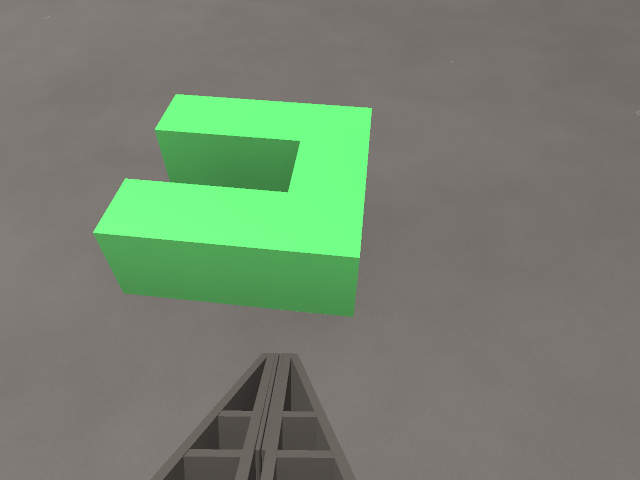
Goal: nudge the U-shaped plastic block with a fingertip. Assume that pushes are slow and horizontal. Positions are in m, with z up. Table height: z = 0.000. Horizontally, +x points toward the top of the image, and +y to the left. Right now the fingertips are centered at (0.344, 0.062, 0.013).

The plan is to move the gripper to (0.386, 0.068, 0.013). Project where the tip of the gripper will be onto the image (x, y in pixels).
(270, 254)

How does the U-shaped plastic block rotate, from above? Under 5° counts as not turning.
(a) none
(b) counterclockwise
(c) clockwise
a

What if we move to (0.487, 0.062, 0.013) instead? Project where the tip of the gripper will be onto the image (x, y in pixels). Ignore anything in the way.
(297, 87)

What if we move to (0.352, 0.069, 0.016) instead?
(255, 347)

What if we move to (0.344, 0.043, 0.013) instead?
(354, 380)
